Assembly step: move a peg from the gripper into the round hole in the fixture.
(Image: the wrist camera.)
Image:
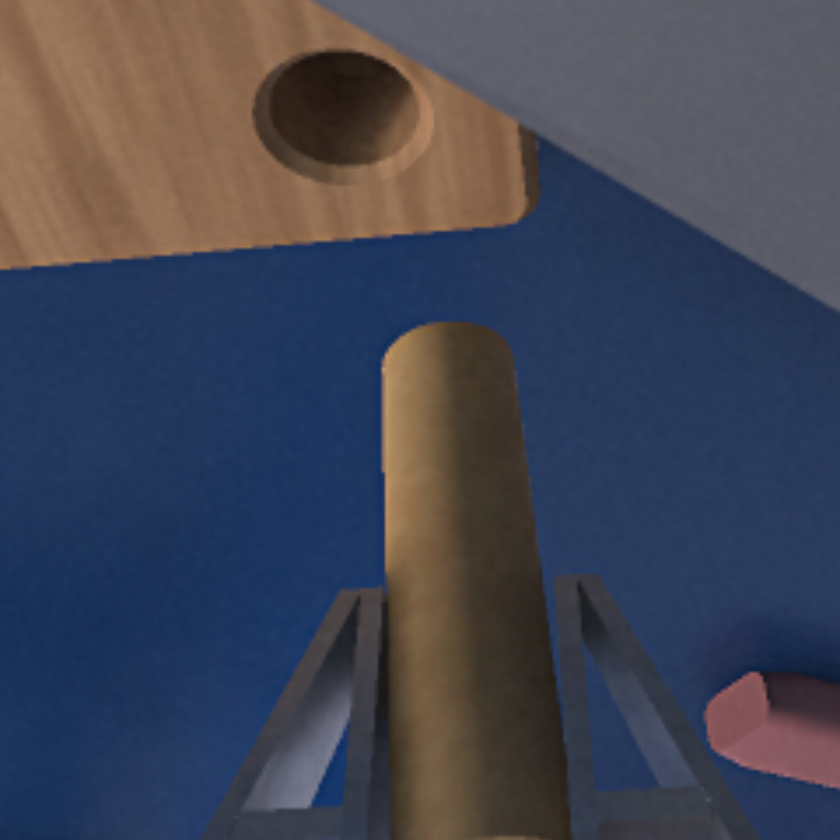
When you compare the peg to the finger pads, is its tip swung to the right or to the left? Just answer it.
Left
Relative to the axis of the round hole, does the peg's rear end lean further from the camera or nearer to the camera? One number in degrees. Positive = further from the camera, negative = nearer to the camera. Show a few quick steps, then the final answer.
Tip at (448, 365)
30 mm back along its center line: (476, 746)
If it were straight, that would be at (445, 752)
The difference has a component of 5.3 px nearer to the camera
At about 6.85 px/mm, that's 5.3 / 6.85 = 0.8 mm
Its rear end leans asin(0.8 / 30) = 2° that way, so its tip points further from the camera
=> -2
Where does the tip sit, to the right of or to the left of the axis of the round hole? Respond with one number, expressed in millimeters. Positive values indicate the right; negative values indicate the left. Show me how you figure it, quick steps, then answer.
Tip at (448, 365), round hole at (343, 119)
Gap along the axis ≈ 4.7 mm
Pushed straight in, it lands at (448, 321)
Its miss has a component of 115.0 px to the right
Scale that way ≈ 12.46 px/mm
Offset = 115.0 / 12.46 = 9.2 mm
=> 9.2
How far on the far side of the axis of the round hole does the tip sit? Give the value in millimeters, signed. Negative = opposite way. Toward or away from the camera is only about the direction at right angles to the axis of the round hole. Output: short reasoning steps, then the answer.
Tip at (448, 365), round hole at (343, 119)
Gap along the axis ≈ 4.7 mm
Pushed straight in, it lands at (448, 321)
Its miss has a component of 195.4 px further from the camera
Scale that way ≈ 8.77 px/mm
Offset = 195.4 / 8.77 = 22.3 mm
=> 22.3
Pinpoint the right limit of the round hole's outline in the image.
(419, 123)
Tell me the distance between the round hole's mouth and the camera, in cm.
8.6 cm
